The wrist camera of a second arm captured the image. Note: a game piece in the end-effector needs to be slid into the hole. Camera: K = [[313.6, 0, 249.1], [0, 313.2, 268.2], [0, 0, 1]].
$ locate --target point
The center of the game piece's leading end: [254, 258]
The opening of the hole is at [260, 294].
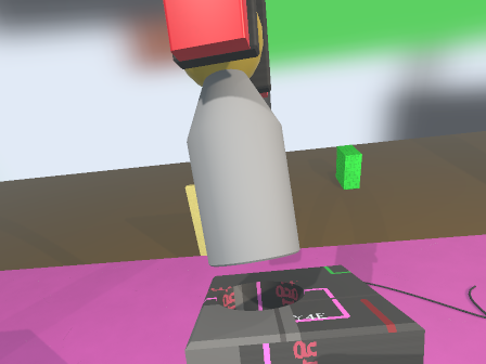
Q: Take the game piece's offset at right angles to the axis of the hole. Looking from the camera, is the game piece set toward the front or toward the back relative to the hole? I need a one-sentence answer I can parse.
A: It is set toward the front.
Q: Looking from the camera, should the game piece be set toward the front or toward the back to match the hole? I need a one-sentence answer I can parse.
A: It should be set toward the back.
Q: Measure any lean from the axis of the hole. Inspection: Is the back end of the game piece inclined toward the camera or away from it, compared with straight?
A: The back end is inclined 7° away from the camera.
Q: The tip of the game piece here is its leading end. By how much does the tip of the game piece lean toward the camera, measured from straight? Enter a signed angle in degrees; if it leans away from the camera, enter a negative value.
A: 7°
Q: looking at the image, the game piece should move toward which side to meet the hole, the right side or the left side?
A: the right side
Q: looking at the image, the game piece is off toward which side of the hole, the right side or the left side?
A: the left side
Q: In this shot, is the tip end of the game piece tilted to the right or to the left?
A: It's tilted to the right.
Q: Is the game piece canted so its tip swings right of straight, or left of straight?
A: Right
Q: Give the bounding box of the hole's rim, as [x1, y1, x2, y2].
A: [216, 281, 304, 310]
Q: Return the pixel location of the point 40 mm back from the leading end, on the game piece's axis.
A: [229, 105]
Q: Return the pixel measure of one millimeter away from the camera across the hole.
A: 1.1
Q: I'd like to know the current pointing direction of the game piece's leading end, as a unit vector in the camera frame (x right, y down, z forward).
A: [0.16, 0.98, 0.11]
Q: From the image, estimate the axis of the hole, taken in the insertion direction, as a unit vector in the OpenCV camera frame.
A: [0.09, 0.97, 0.24]
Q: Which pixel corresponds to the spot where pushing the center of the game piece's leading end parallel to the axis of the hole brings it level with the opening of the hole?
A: [258, 300]
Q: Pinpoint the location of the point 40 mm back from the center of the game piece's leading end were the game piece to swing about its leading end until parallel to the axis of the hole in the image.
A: [240, 96]
